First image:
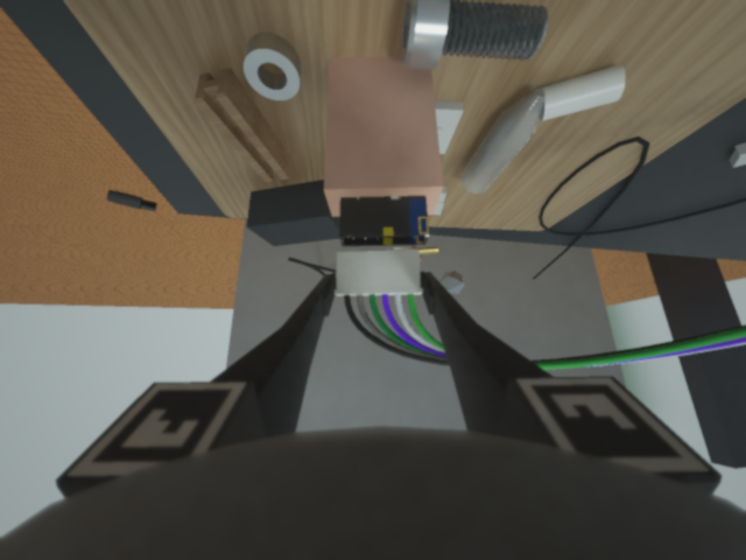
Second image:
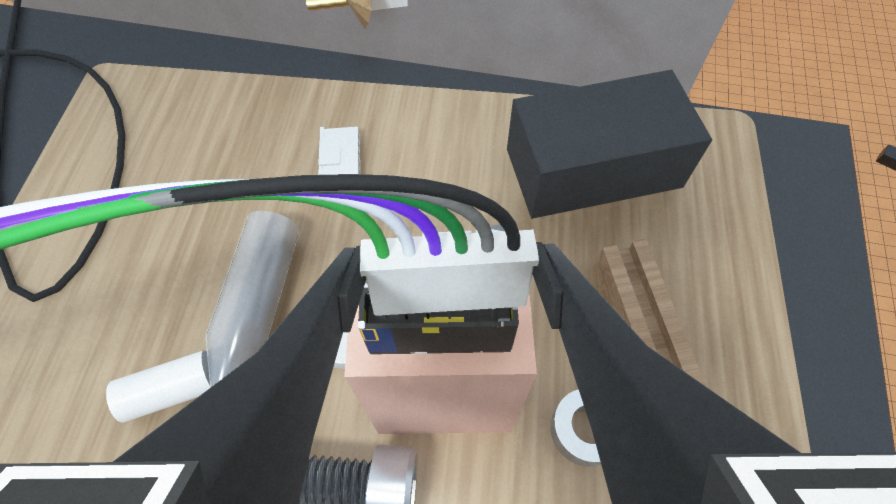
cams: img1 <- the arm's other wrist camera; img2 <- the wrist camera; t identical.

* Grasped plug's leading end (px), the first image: [377, 252]
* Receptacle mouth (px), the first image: [383, 240]
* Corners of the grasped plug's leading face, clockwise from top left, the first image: [336, 251], [419, 248], [417, 253], [339, 255]
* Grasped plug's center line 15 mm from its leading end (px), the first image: [378, 283]
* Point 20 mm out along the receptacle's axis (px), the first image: [384, 280]
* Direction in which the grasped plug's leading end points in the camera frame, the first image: [-0.01, -0.99, 0.15]
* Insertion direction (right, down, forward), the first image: [-0.01, -0.96, 0.29]
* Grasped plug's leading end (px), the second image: [449, 297]
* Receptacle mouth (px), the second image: [438, 306]
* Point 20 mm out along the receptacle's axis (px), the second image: [435, 272]
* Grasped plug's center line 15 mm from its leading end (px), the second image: [448, 263]
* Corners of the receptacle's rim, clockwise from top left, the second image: [365, 292], [511, 289], [513, 321], [363, 323]
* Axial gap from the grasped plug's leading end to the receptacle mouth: 6 mm
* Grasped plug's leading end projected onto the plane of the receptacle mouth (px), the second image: [449, 306]
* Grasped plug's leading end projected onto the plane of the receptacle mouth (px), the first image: [377, 240]
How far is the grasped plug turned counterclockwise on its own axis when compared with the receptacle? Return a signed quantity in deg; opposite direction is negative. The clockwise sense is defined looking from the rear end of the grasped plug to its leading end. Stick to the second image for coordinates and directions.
+3
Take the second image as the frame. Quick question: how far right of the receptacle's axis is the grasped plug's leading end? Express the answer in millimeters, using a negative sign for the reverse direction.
+3
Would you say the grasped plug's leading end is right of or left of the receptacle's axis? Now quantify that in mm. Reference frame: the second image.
Right, 3 mm
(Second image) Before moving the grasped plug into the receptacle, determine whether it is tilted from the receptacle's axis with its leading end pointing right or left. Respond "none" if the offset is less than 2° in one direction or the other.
none
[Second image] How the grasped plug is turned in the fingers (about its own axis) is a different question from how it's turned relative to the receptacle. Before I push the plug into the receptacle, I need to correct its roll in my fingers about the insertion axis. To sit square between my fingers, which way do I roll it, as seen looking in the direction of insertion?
Clockwise
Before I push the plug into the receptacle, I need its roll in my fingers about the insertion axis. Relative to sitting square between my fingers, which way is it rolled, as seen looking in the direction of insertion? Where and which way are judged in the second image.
Counterclockwise
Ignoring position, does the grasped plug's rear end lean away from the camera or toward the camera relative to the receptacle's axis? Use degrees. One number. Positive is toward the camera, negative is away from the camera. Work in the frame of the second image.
-8
